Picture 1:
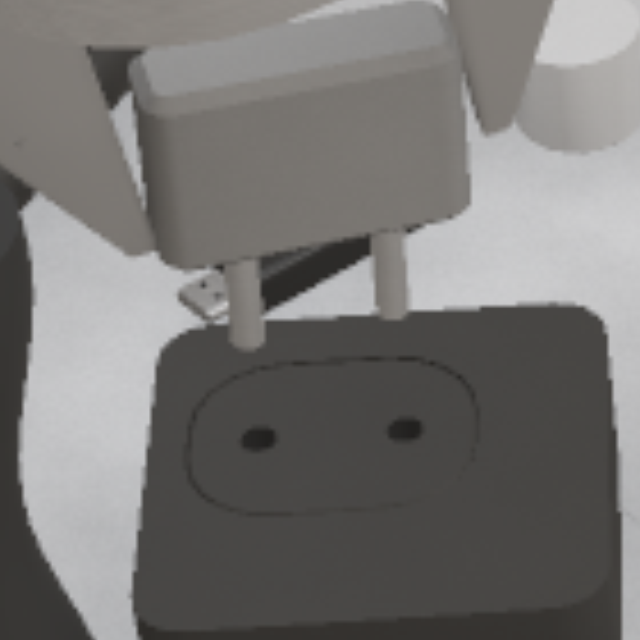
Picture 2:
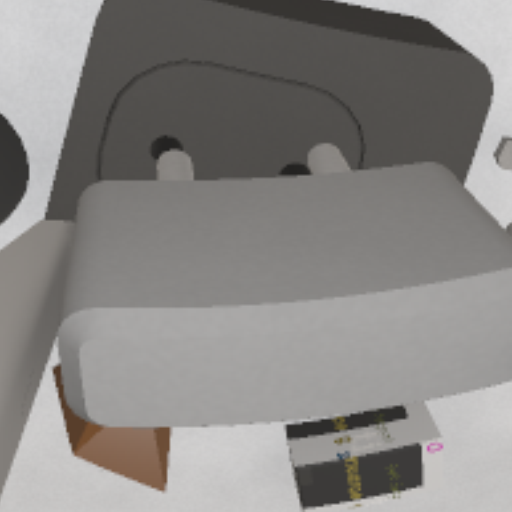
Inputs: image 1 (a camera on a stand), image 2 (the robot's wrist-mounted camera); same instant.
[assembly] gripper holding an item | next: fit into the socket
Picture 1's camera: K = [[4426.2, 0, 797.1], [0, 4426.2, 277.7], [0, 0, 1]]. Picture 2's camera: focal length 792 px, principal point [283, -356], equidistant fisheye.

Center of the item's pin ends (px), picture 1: [321, 327]
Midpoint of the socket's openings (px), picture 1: [331, 434]
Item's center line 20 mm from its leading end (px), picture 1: [309, 205]
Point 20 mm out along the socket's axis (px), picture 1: [313, 315]
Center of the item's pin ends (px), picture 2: [249, 161]
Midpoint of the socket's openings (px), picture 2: [231, 164]
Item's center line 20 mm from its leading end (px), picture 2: [273, 235]
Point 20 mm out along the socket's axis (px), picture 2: [242, 228]
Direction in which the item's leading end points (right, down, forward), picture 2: [-0.16, 0.21, 0.96]
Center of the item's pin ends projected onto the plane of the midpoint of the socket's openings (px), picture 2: [241, 126]
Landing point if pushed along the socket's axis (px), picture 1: [332, 402]

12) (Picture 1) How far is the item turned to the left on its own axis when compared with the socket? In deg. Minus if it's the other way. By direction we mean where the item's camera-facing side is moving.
-15

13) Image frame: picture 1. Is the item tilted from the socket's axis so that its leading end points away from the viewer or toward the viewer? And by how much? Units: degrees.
0 degrees

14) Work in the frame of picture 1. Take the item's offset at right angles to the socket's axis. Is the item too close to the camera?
No.

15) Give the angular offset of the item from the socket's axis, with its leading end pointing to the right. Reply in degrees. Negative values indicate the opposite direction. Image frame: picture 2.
-2

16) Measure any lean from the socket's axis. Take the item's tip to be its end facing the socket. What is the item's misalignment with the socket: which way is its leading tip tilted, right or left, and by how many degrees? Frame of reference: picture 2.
Left, 2 degrees
